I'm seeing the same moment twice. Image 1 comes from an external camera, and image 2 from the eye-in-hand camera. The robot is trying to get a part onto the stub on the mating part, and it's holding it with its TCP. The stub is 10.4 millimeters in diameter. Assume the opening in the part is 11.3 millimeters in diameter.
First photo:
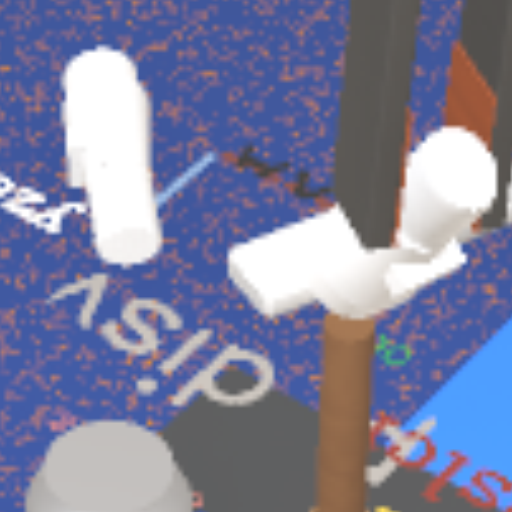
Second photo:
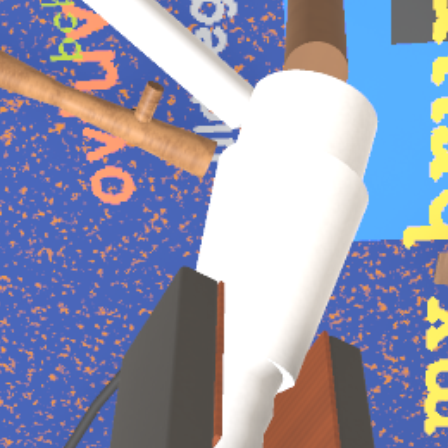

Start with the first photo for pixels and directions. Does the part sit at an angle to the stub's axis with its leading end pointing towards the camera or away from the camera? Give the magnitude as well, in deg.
away, 31 degrees

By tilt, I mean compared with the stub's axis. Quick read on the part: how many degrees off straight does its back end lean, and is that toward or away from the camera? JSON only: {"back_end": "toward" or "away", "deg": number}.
{"back_end": "toward", "deg": 31}

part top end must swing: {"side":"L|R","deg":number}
{"side":"L","deg":16}

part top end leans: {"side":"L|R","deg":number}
{"side":"R","deg":16}
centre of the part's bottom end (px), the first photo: (352, 270)
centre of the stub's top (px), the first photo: (349, 323)
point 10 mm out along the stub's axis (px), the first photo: (350, 285)
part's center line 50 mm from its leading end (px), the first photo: (432, 196)
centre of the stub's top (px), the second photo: (315, 73)
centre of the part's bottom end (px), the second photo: (315, 109)
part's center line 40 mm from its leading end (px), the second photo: (243, 347)
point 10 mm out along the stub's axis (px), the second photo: (316, 97)
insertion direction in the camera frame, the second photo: [0.05, -0.57, 0.82]
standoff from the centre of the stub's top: 14.1 mm
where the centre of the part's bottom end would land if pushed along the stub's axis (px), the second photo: (314, 74)
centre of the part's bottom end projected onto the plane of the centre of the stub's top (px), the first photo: (349, 324)
